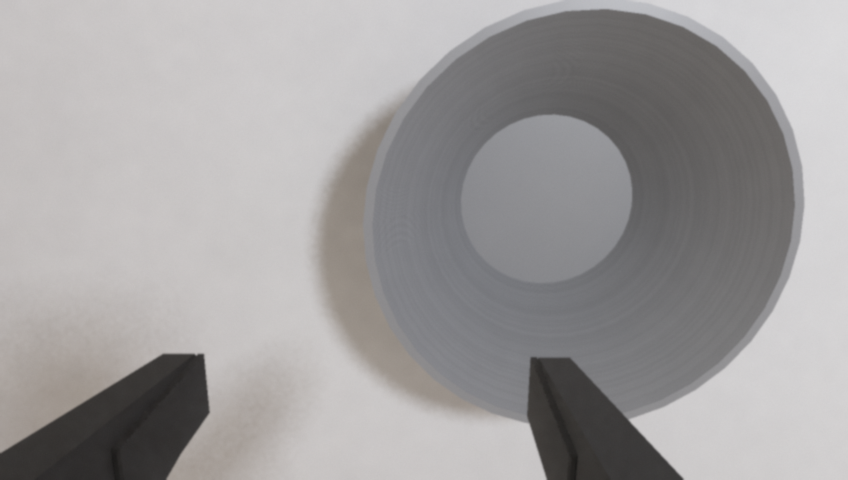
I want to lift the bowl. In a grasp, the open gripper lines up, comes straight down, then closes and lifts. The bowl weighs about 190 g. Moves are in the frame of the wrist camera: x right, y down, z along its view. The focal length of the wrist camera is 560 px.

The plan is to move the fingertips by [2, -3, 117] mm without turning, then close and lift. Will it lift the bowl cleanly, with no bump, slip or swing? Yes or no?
No

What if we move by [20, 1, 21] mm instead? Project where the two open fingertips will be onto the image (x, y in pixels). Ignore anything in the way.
[340, 364] and [604, 366]

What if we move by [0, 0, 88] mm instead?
[311, 314] and [478, 316]
